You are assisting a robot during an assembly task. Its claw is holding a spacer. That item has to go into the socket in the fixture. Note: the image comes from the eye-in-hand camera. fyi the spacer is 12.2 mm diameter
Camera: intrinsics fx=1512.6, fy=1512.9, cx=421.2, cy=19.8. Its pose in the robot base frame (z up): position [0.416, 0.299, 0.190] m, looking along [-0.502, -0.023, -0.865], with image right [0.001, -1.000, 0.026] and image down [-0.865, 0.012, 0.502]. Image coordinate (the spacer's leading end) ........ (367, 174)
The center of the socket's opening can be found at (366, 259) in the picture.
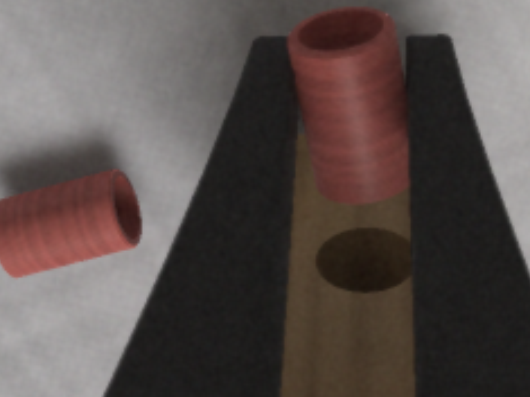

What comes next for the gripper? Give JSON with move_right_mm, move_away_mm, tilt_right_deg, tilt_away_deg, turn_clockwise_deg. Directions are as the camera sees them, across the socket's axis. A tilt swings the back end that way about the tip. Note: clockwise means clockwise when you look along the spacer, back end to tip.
{"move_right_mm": -0.3, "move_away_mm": 6.1, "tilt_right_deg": 8, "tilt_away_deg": -4, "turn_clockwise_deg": 0}

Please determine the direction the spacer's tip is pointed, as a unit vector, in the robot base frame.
[-0.99, -0.14, 0.07]

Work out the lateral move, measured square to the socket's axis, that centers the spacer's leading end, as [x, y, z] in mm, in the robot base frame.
[0.0, 0.4, -6.1]

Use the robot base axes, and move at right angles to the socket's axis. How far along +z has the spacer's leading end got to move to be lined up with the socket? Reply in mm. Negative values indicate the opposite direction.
-6.1
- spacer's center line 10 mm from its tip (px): (353, 100)
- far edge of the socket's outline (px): (365, 227)
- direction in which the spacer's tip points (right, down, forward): [0.14, 0.89, 0.44]
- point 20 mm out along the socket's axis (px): (363, 127)
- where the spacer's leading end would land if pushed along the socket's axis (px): (369, 290)
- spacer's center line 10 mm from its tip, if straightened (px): (365, 102)
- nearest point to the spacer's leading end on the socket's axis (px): (364, 144)
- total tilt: 9 deg
